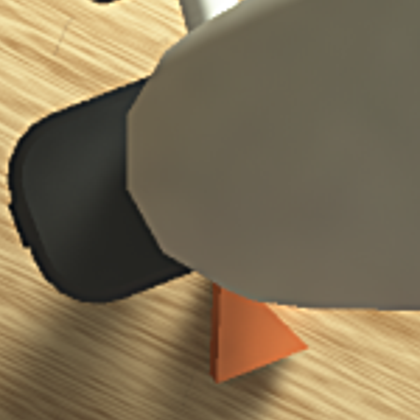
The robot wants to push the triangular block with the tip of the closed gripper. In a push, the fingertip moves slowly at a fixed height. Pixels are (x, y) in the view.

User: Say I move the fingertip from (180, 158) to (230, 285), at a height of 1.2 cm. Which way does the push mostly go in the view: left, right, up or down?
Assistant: down

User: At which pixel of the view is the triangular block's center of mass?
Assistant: (244, 326)

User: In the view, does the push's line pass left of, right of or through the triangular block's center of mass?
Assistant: Through it

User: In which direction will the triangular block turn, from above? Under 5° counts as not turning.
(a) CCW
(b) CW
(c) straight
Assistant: c
